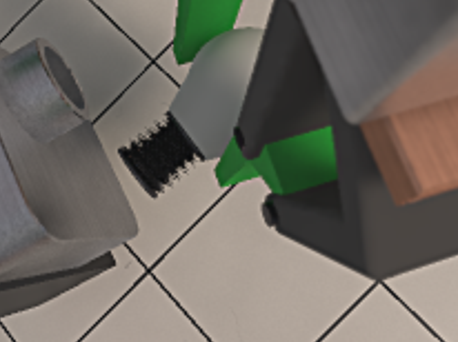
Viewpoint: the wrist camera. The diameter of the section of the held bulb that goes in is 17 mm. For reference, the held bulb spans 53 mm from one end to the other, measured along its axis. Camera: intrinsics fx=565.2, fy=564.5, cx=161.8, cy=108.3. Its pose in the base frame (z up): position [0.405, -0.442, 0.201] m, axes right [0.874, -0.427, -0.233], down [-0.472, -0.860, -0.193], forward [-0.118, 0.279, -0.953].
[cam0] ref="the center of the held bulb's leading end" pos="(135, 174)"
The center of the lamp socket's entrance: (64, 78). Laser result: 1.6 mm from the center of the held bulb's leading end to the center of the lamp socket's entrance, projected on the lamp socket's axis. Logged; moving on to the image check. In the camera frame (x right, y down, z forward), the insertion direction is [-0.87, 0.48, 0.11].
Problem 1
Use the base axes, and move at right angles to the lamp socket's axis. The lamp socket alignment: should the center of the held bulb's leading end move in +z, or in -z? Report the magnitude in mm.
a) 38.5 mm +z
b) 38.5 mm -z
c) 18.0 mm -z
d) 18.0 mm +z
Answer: d
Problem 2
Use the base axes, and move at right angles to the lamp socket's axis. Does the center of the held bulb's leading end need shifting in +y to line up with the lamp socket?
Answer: Yes
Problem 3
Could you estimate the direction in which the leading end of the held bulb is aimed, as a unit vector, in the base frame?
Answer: [-0.98, -0.18, 0.08]
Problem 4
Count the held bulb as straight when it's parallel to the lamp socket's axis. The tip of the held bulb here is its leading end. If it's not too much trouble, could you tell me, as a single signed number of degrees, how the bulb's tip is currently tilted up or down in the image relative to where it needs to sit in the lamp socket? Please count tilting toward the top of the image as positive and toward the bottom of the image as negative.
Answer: -8°
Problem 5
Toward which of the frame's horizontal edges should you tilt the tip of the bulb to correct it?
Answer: Toward the top edge
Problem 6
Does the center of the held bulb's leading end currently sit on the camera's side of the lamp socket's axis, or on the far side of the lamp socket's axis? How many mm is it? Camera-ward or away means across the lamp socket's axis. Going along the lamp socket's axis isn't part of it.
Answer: Far side, 9.3 mm
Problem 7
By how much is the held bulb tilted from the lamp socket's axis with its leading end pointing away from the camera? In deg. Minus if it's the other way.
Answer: -7
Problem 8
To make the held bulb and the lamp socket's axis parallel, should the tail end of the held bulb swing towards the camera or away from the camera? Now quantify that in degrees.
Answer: Towards, 7 degrees
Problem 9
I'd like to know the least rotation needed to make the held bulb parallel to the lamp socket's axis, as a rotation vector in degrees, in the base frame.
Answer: [0, -4, -10]
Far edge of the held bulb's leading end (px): (136, 171)
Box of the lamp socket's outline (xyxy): [44, 46, 84, 109]
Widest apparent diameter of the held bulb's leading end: 59 px
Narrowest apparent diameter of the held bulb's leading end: 6 px
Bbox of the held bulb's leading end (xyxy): [118, 151, 153, 198]
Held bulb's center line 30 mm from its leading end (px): (227, 104)
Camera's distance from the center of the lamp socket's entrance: 14.0 cm
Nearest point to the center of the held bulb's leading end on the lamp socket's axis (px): (70, 74)
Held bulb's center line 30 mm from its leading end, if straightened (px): (237, 118)
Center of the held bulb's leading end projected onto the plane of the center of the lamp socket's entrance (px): (130, 177)
